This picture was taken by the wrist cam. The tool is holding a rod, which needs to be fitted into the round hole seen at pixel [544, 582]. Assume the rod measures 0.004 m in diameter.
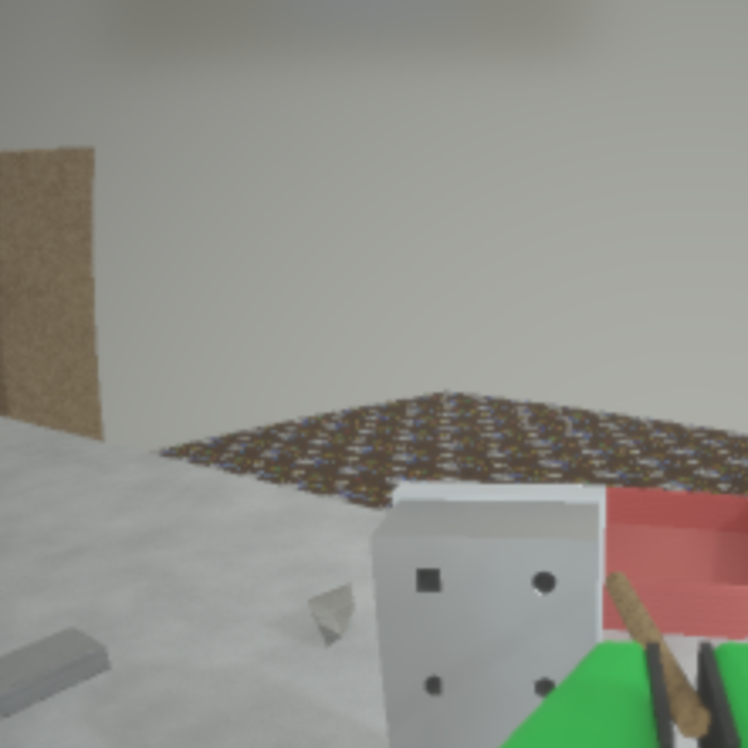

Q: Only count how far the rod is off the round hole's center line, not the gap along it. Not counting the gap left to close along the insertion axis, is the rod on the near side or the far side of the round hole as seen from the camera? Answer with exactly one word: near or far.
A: near
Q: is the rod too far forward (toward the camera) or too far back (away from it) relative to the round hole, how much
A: too far forward, 2.3 mm
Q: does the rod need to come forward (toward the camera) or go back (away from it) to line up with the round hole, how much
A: back, 2.3 mm
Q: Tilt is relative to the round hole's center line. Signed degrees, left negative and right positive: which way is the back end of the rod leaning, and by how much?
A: +7°
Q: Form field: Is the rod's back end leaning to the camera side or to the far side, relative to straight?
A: The back end leans 6° to the camera side.
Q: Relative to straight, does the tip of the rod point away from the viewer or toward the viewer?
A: away
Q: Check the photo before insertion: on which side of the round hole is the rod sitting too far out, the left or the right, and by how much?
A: The right, 13.0 mm
